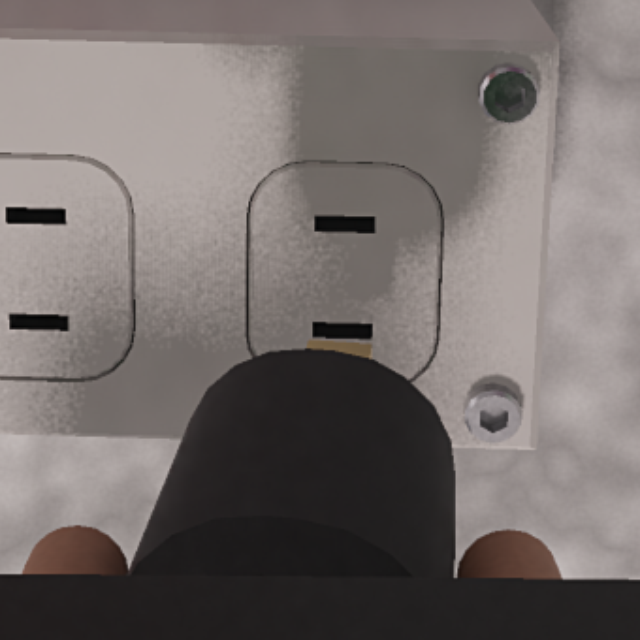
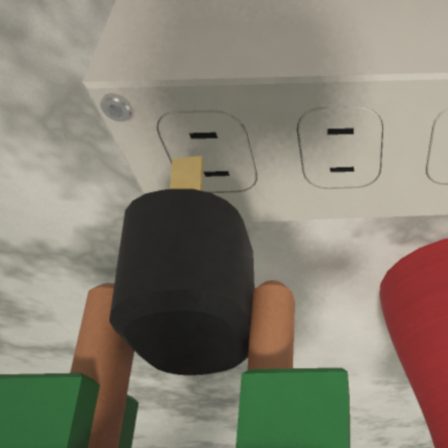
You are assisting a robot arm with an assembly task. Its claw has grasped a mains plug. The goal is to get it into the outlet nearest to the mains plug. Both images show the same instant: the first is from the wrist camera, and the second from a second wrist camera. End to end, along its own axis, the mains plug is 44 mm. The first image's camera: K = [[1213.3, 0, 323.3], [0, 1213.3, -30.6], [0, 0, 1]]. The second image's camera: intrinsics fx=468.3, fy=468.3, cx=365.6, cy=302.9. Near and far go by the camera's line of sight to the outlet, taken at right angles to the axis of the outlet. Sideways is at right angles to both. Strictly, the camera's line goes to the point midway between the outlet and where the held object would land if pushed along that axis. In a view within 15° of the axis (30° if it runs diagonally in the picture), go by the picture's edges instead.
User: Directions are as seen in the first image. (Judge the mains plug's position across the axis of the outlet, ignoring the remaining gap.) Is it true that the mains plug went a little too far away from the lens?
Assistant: Yes
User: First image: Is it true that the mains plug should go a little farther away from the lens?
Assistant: No
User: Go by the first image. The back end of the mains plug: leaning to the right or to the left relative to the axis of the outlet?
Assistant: Left
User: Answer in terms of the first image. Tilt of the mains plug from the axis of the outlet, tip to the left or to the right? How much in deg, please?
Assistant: 5 degrees right
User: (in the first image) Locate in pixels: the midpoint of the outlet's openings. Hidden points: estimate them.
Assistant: (343, 278)
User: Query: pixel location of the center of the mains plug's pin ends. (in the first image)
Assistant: (338, 405)
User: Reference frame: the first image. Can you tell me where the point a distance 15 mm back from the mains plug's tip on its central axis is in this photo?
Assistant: (321, 495)
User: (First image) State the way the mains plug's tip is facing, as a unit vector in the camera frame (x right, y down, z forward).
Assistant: [0.11, -0.17, 0.98]
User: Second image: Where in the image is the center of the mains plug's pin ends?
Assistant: (196, 179)
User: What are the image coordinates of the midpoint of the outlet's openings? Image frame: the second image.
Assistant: (210, 155)
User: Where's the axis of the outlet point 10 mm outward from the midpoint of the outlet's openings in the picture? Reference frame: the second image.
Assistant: (205, 183)
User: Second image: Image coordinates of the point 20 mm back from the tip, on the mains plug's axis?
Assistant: (193, 247)
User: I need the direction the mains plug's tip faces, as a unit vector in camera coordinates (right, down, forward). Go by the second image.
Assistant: [-0.15, -0.85, 0.50]
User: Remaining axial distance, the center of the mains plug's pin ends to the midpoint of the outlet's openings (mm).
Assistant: 16 mm
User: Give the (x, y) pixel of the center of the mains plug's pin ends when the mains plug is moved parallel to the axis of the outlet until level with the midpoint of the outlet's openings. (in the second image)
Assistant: (204, 135)
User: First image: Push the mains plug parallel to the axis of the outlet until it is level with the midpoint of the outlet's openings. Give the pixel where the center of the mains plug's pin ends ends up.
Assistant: (339, 331)
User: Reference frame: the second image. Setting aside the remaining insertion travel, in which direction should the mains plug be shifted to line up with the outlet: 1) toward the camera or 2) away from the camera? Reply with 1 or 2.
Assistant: 2
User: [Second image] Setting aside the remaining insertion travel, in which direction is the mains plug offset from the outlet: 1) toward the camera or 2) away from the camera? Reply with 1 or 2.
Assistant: 1
